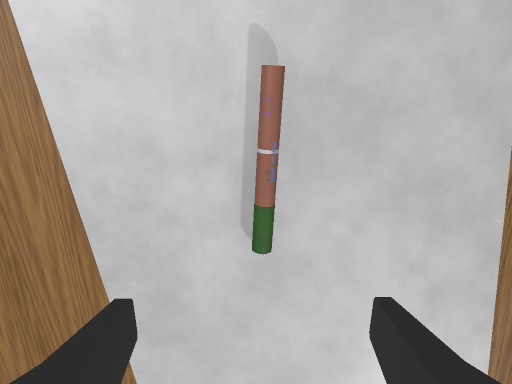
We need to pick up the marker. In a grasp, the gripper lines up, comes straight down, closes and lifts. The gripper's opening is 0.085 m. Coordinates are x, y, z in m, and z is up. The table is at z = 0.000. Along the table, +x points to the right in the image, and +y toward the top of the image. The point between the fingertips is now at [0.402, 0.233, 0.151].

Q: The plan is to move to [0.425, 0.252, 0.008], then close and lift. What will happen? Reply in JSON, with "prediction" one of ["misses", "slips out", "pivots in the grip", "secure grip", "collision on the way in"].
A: {"prediction": "secure grip"}

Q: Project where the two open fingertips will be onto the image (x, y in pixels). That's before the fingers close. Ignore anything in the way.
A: [226, 166] and [340, 166]

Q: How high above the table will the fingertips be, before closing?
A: 0.008 m

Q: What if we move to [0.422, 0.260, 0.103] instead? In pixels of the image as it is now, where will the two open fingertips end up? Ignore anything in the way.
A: [205, 200] and [385, 200]

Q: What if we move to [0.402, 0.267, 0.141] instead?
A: [134, 218] and [371, 217]

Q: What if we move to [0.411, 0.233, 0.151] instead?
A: [158, 317] and [394, 316]
